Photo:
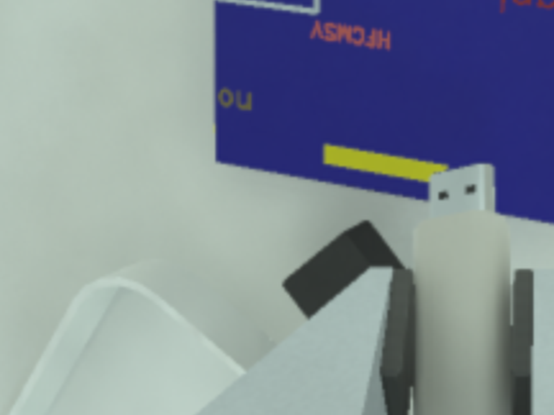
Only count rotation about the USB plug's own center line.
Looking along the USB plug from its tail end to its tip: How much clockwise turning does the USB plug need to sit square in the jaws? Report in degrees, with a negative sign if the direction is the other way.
23
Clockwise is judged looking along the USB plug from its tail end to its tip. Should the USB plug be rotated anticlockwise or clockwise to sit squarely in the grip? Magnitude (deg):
clockwise, 23 deg
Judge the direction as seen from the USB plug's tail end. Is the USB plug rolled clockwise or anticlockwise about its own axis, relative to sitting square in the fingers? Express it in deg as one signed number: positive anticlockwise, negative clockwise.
23
